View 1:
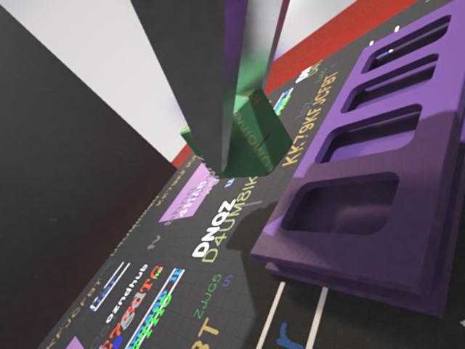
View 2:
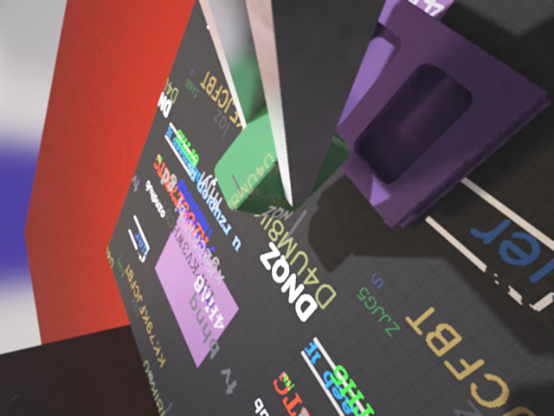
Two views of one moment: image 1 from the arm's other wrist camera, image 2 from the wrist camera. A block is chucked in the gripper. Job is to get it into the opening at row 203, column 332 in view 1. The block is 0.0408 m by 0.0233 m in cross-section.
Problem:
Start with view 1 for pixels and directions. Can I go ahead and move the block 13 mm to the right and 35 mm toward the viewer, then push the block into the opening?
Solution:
Not yet. Tilt the block's rear end 8° to the left and 2° away from the viewer, pivoting on its leading end. Then make that move, and push it straight in.
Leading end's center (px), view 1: (250, 161)
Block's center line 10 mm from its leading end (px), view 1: (239, 145)
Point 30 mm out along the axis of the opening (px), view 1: (283, 146)
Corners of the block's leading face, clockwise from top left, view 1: (237, 151), (295, 141), (269, 176), (213, 178)
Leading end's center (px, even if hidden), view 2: (303, 170)
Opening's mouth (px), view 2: (405, 125)
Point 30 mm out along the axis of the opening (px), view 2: (365, 107)
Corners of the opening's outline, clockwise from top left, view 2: (426, 57), (479, 97), (386, 189), (349, 146)
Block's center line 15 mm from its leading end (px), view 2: (279, 161)
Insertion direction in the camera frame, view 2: [0.70, 0.02, 0.71]
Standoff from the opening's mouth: 21 mm
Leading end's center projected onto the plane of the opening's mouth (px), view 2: (332, 175)
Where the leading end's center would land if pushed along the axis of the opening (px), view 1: (277, 190)
